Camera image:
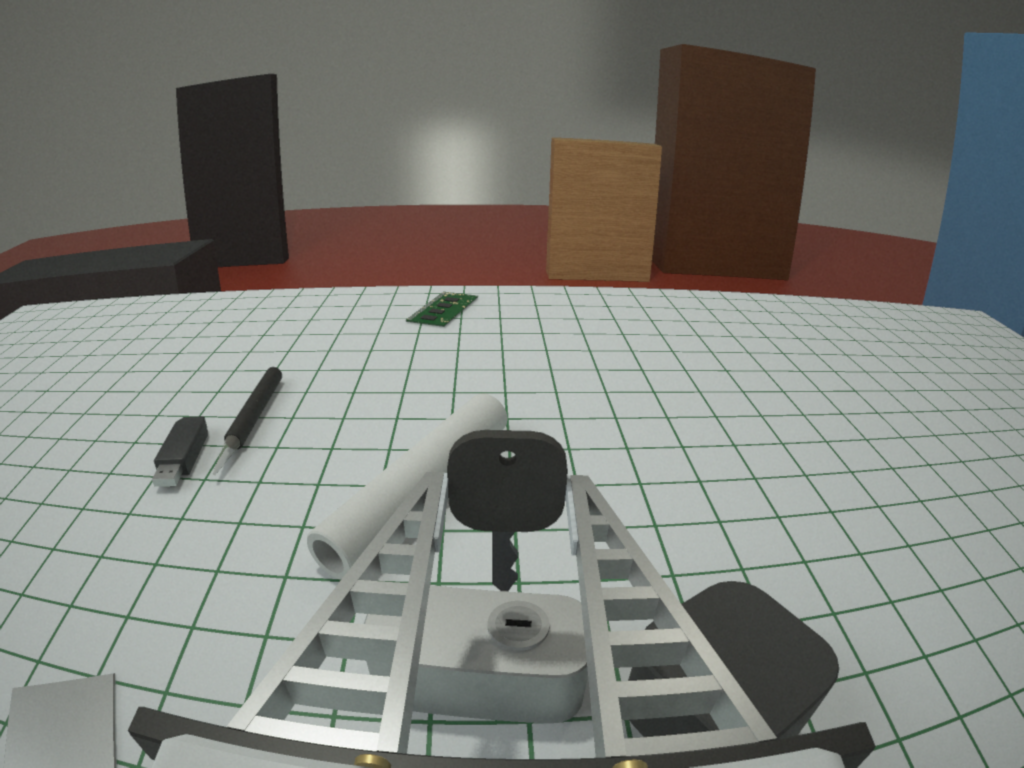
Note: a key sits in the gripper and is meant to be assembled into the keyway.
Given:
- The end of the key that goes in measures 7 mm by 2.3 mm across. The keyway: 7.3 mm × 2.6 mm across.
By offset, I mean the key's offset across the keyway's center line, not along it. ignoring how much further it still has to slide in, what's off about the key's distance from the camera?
it's too far
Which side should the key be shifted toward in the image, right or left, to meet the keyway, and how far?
Right, 4.1 mm
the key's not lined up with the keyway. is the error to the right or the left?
to the left
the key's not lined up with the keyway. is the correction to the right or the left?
to the right
